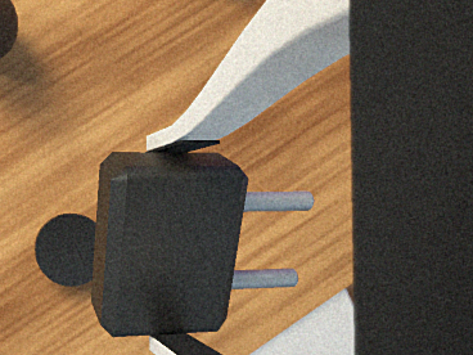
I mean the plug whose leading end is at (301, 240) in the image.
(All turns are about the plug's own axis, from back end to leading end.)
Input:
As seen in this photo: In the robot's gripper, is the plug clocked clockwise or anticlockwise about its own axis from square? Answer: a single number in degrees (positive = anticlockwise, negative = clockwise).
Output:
-20
